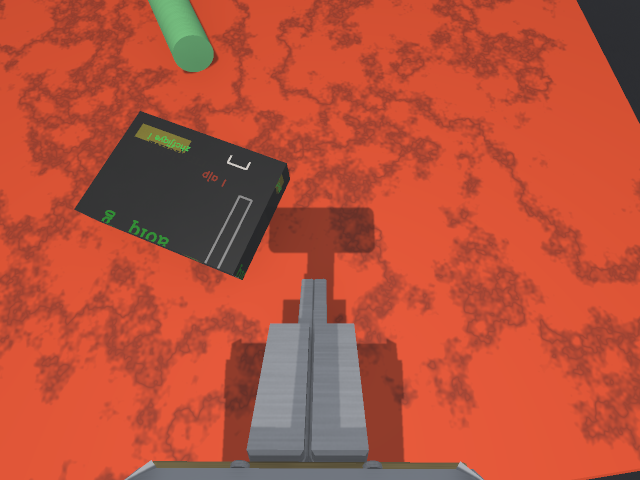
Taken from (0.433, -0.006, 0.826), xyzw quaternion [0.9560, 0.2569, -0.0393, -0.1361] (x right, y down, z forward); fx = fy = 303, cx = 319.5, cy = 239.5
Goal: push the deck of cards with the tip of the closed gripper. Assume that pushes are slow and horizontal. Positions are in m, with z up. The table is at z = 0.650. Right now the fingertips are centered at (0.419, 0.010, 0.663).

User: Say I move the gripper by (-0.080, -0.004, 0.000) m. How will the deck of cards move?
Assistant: It slides, and turns clockwise by about 15° (seen from above).
